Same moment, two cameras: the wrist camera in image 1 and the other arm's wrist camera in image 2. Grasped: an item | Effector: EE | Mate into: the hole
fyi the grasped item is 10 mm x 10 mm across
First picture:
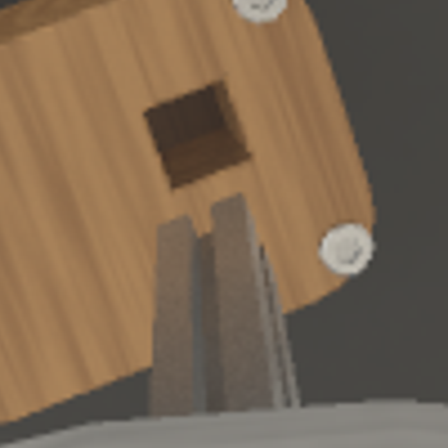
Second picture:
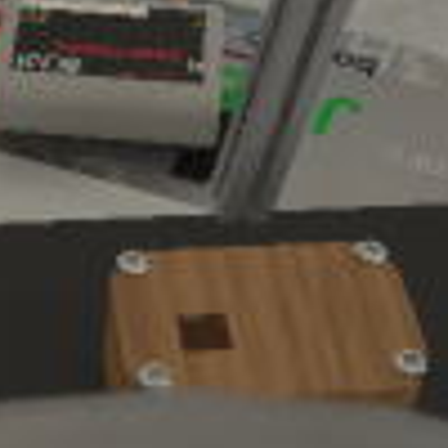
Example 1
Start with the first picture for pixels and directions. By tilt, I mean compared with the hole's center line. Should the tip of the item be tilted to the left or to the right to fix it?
The tip should be tilted to the left.
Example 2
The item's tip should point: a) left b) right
a
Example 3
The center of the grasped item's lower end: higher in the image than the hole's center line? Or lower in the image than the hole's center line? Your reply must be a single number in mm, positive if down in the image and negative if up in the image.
+6
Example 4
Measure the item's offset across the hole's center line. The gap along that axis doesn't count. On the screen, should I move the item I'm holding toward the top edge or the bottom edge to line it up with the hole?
top
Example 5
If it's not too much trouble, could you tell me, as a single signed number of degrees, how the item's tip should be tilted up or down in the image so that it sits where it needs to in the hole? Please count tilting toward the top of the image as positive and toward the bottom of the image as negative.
+2°
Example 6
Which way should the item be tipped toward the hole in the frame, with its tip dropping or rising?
rising
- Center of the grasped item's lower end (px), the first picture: (216, 250)
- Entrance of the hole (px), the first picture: (198, 136)
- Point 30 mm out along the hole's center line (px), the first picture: (238, 194)
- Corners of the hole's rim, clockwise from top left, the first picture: (143, 111), (224, 79), (252, 159), (173, 191)
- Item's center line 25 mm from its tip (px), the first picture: (221, 308)
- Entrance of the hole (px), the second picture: (204, 330)
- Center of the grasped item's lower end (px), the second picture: (238, 204)
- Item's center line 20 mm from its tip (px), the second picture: (266, 125)
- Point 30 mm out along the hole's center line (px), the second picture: (221, 220)
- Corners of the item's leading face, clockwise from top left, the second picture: (209, 185), (257, 186), (268, 223), (219, 222)
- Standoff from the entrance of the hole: 30 mm
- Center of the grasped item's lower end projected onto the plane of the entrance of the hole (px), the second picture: (220, 312)
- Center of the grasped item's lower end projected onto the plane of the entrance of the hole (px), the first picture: (179, 186)
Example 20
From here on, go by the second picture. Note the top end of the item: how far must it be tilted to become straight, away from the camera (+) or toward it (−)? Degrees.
3°
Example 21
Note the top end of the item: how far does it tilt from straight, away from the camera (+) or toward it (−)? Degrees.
-3°
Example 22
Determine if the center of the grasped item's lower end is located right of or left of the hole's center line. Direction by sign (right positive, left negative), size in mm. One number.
+3
